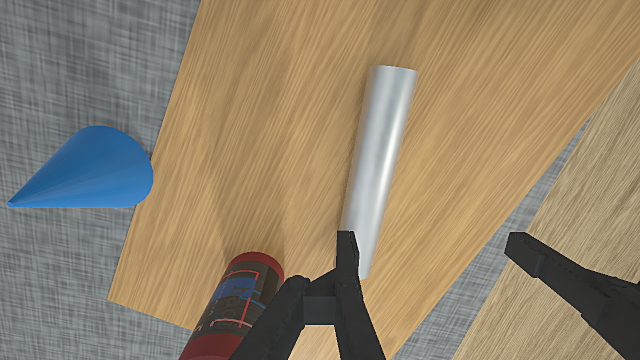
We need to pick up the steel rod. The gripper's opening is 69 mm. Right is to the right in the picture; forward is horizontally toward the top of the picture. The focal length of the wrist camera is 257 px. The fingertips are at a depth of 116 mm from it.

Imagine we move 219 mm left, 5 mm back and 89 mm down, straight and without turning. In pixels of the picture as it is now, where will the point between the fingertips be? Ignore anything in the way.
(103, 186)

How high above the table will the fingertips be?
40 mm

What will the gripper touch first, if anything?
The cone
